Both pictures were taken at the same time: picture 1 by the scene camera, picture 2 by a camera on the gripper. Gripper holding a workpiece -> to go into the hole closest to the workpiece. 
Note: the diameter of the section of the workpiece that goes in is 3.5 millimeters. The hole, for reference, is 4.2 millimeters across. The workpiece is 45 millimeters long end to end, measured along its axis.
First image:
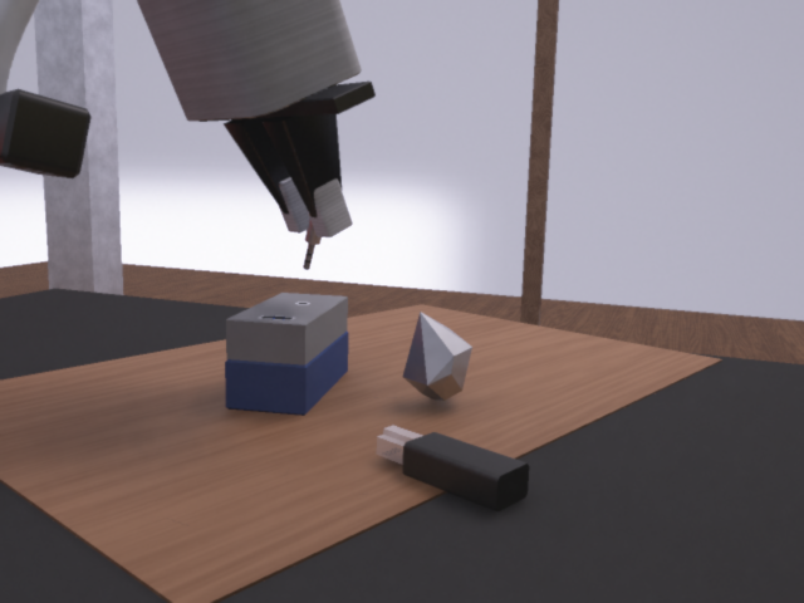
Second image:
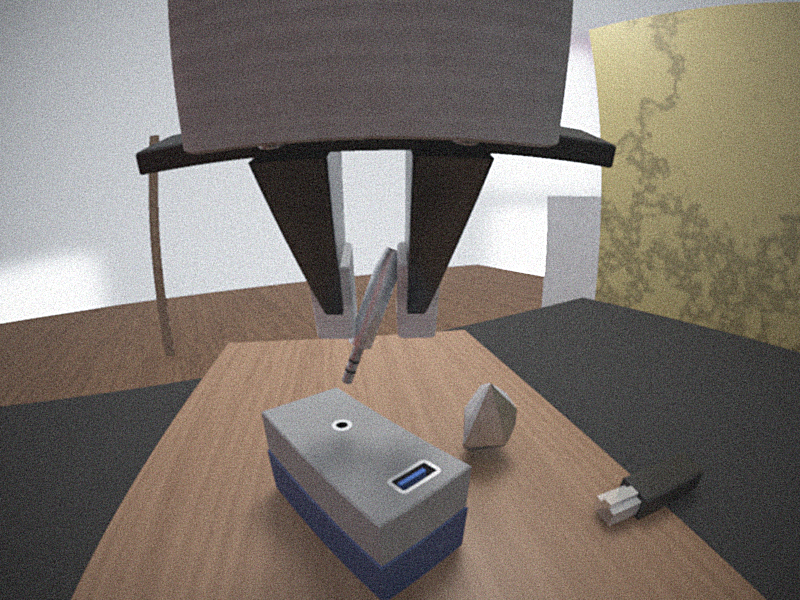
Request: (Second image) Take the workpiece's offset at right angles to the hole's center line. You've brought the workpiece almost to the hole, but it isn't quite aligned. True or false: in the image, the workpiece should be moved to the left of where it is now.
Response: True
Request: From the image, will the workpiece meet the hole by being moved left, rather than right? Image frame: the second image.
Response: Yes
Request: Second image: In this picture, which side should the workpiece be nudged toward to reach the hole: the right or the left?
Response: It should be nudged toward the left.
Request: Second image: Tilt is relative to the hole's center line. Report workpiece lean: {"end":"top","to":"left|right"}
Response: {"end":"top","to":"right"}
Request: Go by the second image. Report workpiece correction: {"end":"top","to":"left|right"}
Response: {"end":"top","to":"left"}
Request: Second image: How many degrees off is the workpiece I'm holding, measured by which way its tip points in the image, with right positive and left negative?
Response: -21°
